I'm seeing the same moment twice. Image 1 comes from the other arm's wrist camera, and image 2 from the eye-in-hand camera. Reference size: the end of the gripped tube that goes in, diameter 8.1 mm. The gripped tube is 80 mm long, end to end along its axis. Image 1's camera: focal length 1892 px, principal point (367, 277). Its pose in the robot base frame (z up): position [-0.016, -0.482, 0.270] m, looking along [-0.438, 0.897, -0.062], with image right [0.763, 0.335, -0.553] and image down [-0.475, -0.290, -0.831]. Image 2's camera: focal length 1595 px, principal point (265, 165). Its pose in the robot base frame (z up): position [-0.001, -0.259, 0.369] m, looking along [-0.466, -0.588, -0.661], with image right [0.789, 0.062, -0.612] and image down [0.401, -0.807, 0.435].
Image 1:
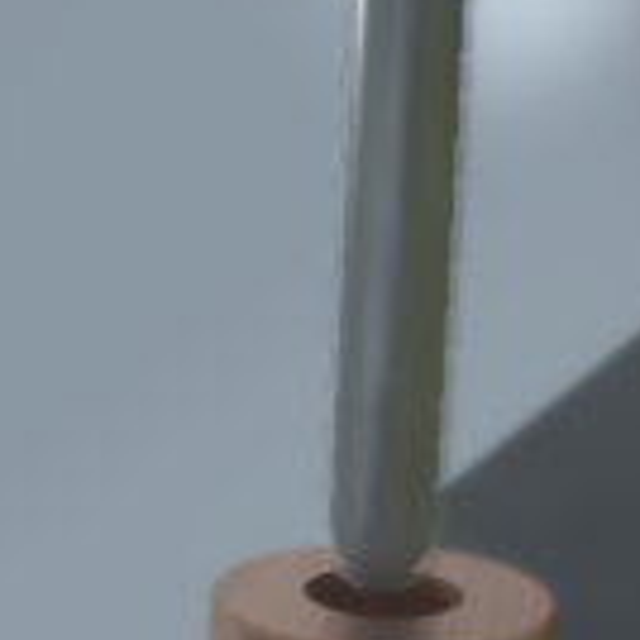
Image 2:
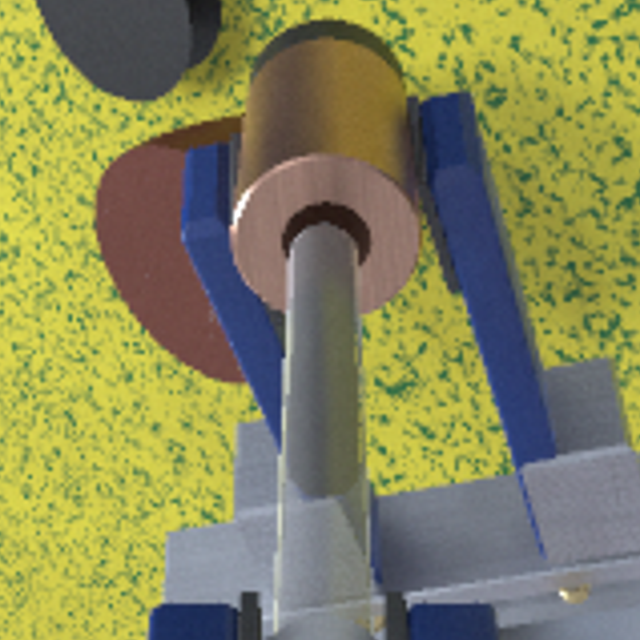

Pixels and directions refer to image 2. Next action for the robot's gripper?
It's lined up and straight, so guide it straight in.
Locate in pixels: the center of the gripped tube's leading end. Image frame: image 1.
(379, 589)
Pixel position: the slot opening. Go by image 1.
(384, 592)
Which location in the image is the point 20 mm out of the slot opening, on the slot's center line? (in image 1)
(398, 289)
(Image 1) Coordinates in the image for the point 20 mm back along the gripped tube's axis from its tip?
(394, 286)
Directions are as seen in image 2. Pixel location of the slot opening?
(326, 241)
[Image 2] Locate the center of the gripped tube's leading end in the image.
(323, 242)
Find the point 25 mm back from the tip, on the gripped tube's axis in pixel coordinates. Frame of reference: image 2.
(323, 357)
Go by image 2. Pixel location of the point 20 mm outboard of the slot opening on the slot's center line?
(326, 332)
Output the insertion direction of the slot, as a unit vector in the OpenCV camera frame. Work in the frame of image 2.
[0.03, -0.44, 0.90]
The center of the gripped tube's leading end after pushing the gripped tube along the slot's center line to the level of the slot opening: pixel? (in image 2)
(323, 242)
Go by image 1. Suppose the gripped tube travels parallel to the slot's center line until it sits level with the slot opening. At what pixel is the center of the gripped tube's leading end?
(379, 591)
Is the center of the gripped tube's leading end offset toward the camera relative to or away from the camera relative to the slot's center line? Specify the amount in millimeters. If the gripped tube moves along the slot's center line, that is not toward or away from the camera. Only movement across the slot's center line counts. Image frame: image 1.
0 mm
